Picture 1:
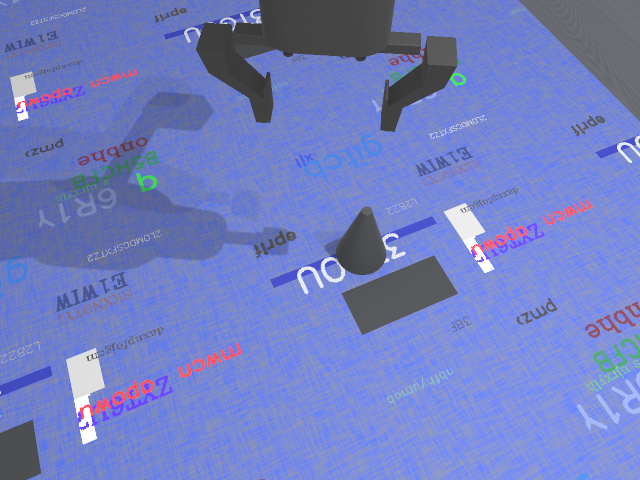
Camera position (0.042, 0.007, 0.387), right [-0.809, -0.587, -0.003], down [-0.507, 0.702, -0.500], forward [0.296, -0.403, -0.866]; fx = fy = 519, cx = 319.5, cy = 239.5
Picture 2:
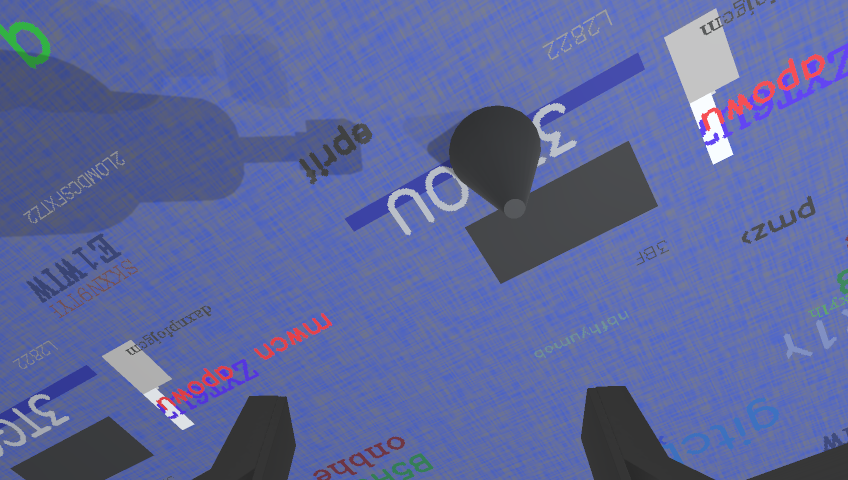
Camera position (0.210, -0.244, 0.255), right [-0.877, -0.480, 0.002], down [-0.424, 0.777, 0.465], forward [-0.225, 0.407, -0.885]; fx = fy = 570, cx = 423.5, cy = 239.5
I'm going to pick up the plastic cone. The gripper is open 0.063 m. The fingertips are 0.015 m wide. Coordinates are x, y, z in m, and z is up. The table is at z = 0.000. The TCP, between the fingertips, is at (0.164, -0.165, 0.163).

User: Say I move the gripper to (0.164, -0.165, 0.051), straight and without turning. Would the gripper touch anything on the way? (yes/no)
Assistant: yes

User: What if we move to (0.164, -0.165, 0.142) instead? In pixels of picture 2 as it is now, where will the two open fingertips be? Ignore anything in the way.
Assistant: (309, 356) and (561, 349)

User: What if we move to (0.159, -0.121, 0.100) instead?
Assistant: (293, 374) and (474, 369)

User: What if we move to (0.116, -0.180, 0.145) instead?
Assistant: (505, 395) and (755, 388)

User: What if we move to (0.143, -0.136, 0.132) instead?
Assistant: (341, 431) and (556, 425)
